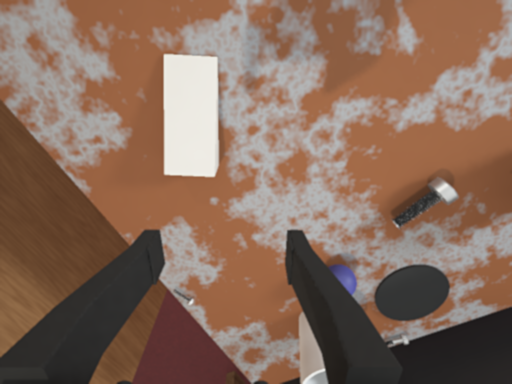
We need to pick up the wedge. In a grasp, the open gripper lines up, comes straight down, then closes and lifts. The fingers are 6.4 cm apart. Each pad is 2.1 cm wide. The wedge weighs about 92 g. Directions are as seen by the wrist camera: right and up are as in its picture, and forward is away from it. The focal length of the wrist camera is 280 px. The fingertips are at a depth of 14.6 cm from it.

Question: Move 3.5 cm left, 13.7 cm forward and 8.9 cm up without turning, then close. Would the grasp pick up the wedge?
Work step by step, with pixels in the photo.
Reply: Open fingertips: (173, 131) and (237, 132)
Their height above the table: 1.4 cm
Way in: a finger hits the wedge at (164, 145).
Answer: No
